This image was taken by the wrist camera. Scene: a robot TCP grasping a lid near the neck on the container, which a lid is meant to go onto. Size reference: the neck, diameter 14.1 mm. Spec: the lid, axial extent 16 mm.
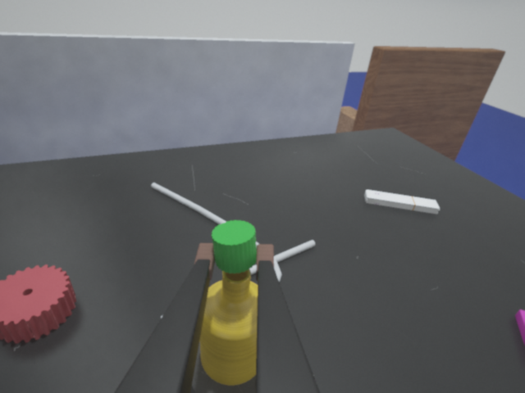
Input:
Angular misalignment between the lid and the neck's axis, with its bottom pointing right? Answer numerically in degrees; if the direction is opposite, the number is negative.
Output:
7
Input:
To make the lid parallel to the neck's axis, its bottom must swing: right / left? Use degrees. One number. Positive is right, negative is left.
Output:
-7
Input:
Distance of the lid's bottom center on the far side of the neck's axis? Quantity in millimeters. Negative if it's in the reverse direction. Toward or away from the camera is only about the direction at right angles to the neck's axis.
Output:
0.8
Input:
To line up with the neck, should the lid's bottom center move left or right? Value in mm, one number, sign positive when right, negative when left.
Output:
0.4
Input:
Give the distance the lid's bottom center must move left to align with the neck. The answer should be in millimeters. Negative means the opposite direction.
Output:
-0.4
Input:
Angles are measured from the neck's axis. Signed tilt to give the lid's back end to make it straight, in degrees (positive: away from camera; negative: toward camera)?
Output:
-6°
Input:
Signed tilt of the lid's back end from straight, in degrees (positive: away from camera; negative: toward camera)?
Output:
+6°
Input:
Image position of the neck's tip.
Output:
(236,272)
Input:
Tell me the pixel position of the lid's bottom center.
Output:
(236,259)
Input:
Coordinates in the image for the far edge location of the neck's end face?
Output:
(237,261)
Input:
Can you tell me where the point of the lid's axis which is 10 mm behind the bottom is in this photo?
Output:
(234,242)
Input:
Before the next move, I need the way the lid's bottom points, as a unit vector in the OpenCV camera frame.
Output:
[0.04, 0.88, 0.47]
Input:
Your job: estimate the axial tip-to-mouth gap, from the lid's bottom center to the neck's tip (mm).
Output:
7.8
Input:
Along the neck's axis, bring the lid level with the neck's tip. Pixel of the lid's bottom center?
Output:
(235,270)
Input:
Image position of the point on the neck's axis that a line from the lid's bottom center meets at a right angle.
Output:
(237,260)
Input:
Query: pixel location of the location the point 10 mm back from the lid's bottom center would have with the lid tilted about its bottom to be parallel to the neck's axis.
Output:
(237,244)
